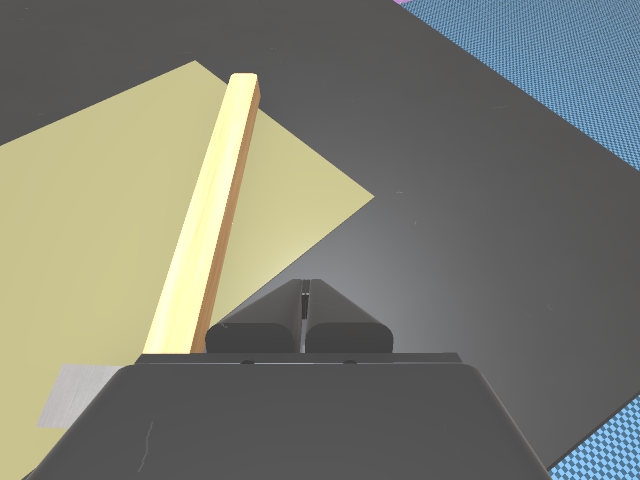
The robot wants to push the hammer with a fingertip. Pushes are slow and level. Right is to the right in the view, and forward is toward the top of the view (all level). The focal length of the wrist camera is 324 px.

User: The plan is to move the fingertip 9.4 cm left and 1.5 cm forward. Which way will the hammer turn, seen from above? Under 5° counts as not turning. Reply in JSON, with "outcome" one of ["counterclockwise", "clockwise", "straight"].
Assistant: {"outcome": "counterclockwise"}

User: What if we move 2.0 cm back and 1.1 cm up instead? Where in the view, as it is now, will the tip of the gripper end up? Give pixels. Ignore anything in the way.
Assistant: [305, 321]
